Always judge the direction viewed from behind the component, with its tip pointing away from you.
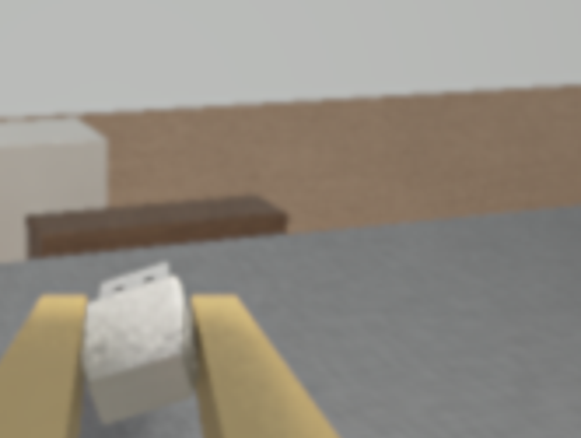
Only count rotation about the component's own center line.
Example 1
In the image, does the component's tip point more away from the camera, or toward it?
away
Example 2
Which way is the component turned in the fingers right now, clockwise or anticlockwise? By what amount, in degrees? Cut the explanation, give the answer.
anticlockwise, 19 deg
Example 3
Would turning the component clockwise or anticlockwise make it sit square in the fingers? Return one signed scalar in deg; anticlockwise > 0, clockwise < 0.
-19
